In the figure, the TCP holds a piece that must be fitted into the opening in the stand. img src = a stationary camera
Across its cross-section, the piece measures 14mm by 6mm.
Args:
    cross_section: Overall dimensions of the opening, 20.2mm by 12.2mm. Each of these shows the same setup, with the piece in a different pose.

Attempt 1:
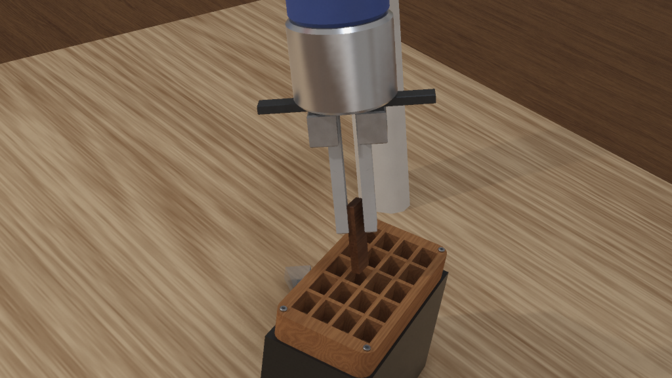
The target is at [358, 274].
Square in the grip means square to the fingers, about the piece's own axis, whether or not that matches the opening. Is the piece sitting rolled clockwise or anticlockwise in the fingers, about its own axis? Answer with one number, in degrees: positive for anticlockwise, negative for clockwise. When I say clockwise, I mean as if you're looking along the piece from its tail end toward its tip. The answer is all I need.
-27

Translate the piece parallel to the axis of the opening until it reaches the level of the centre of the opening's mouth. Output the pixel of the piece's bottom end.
[359, 276]

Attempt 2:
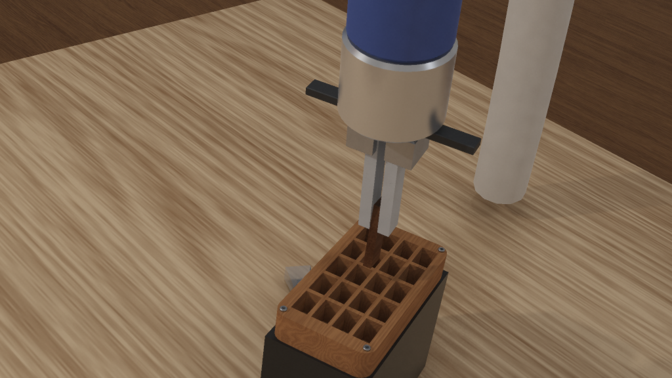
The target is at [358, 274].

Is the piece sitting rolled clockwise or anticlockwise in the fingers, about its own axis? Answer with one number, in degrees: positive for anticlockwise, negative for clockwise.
0

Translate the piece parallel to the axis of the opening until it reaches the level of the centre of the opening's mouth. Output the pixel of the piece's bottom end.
[368, 275]

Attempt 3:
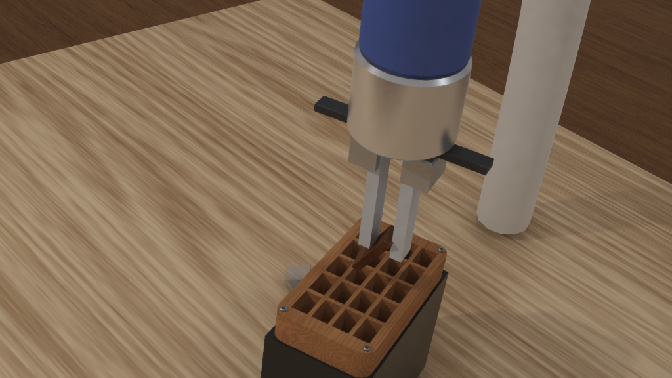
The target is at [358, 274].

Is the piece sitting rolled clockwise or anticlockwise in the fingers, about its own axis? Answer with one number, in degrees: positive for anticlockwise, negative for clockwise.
6

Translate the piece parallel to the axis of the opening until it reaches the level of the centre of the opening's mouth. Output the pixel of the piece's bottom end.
[356, 277]

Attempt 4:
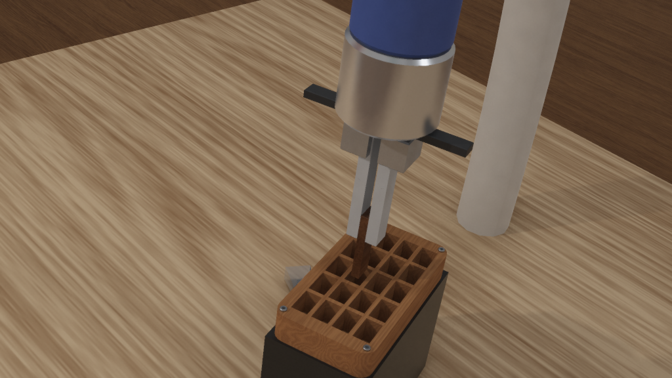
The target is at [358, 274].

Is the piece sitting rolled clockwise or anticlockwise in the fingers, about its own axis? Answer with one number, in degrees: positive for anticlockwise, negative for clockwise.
0

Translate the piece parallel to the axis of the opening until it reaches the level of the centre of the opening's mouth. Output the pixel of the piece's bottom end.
[358, 274]

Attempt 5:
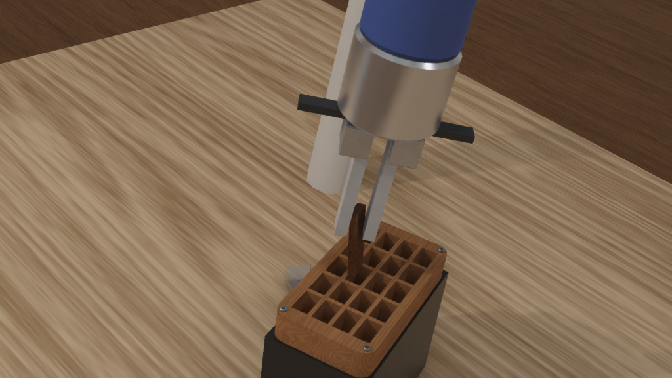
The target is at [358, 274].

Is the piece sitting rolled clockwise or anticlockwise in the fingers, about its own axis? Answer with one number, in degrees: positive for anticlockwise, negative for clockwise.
-22

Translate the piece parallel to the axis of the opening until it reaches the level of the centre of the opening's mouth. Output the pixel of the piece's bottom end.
[354, 270]

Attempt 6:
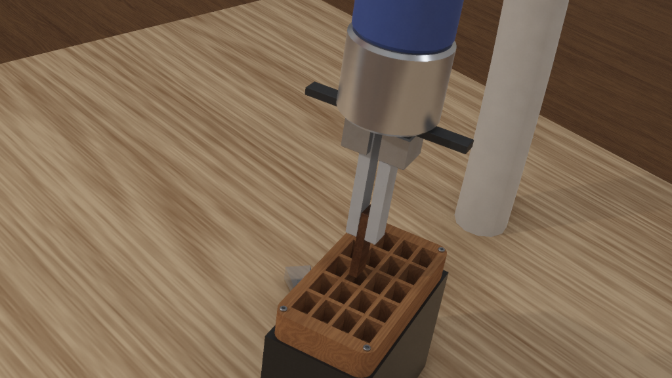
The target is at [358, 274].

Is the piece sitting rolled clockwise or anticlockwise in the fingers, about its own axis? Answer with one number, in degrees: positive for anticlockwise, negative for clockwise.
0

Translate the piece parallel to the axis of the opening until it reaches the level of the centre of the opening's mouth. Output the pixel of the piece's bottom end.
[356, 273]

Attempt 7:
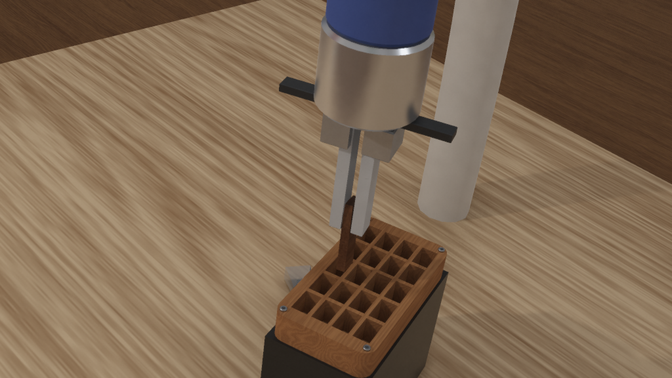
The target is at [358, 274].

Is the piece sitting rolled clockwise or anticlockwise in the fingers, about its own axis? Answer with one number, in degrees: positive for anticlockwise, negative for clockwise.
-4

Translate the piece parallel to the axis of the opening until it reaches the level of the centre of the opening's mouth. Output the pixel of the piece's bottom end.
[342, 278]
